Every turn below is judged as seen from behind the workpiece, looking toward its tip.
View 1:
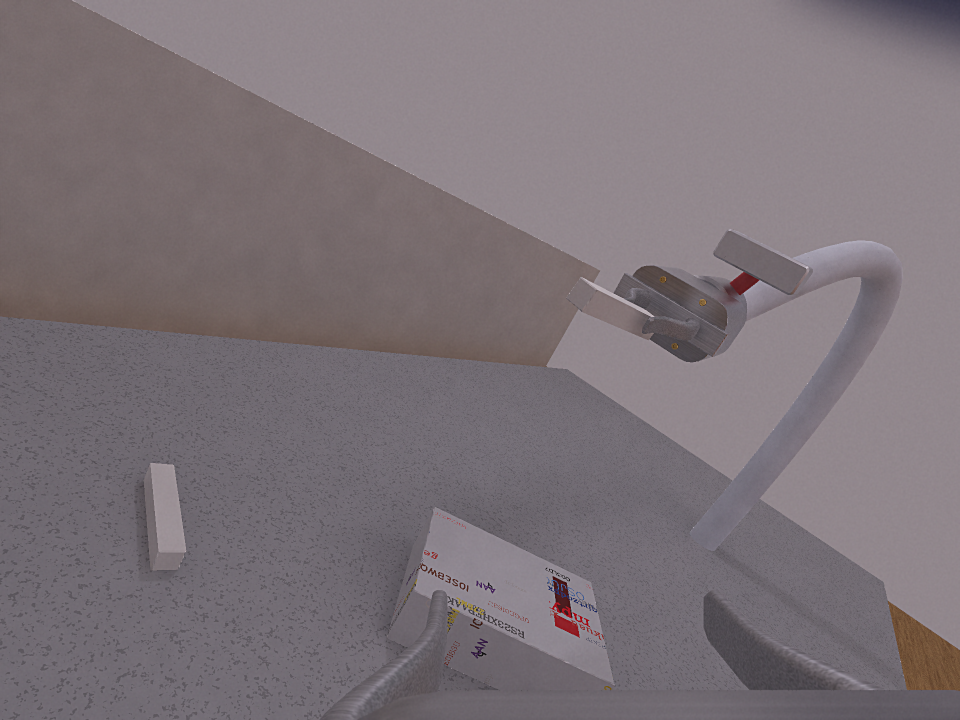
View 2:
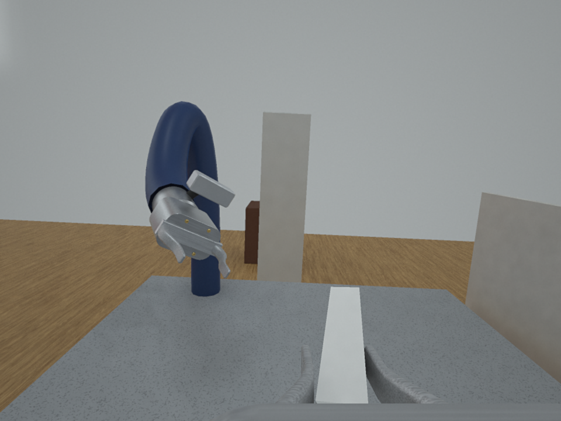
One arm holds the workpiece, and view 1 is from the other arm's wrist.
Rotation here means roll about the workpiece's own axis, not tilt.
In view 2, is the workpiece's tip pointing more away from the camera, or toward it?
Away
